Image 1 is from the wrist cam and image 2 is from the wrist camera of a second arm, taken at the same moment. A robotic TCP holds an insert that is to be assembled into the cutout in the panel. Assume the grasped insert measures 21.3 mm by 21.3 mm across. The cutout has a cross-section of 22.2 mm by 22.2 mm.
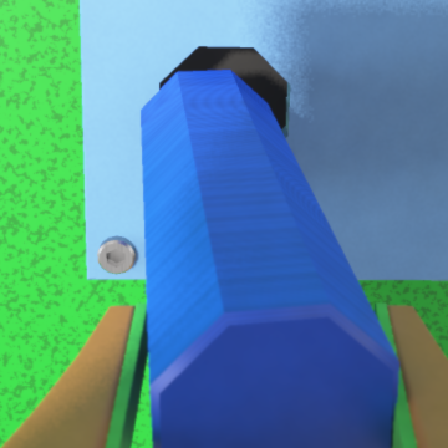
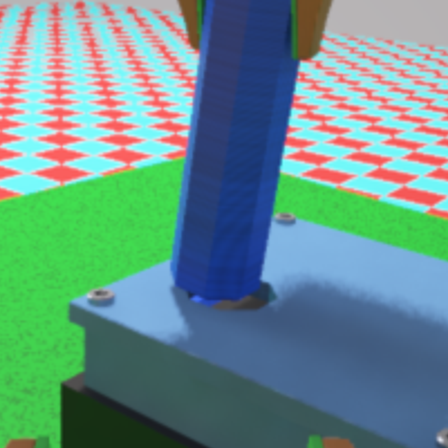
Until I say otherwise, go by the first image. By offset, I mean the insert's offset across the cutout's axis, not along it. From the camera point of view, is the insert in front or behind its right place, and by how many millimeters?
Behind, 3 mm
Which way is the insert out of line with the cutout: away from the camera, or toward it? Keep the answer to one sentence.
It is out of line away from the camera.
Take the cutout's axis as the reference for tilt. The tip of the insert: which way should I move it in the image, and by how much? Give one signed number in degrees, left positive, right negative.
-5.6°
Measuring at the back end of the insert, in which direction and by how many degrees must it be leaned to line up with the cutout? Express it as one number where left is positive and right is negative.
+5.6°
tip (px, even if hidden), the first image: [204, 130]
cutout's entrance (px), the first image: [224, 109]
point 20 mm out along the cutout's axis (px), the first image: [225, 152]
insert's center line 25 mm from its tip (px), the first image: [219, 189]
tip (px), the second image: [213, 280]
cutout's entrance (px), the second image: [230, 290]
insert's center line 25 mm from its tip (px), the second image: [228, 187]
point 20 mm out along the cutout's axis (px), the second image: [236, 215]
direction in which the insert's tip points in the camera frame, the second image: [-0.13, 0.92, 0.37]
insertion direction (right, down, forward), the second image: [-0.05, 0.95, 0.31]
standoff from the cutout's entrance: 3 mm
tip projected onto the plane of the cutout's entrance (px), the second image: [213, 290]
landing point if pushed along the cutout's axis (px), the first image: [205, 125]
